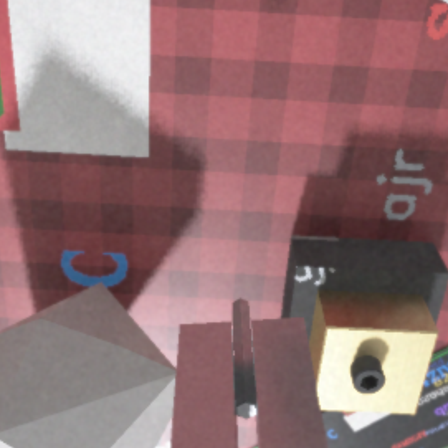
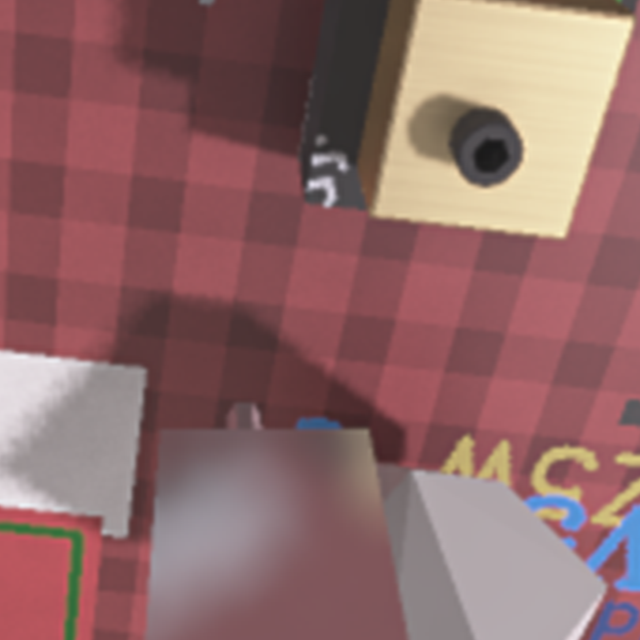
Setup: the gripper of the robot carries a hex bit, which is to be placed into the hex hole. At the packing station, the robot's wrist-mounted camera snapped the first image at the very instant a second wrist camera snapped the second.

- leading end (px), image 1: [240, 305]
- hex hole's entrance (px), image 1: [369, 382]
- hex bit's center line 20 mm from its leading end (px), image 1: [243, 360]
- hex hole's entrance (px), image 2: [490, 156]
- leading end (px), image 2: [243, 414]
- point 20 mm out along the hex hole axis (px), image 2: [526, 222]
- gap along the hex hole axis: 8 mm
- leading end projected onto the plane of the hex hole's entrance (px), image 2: [242, 381]
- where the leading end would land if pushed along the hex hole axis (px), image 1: [239, 286]

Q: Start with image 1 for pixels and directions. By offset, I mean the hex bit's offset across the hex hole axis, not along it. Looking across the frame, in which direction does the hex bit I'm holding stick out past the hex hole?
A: To the left.

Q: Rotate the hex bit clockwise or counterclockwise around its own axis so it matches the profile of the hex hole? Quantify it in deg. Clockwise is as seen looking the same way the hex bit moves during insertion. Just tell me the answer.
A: 7° clockwise

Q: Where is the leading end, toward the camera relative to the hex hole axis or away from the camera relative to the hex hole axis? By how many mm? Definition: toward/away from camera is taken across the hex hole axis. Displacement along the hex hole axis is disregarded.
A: 33 mm toward

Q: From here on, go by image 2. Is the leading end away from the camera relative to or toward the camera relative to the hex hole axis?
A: away
